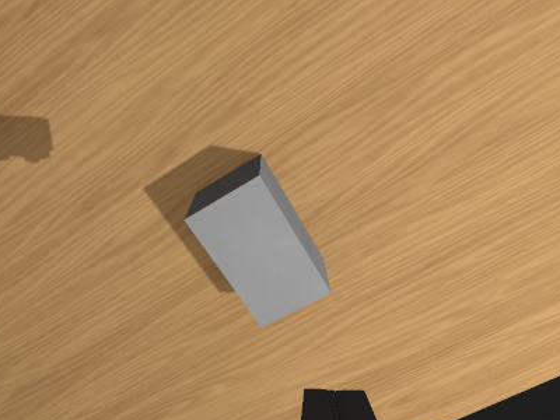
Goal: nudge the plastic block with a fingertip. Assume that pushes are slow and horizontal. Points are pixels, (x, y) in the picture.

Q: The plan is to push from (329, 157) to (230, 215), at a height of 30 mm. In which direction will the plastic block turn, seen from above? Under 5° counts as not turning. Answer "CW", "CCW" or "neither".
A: CCW
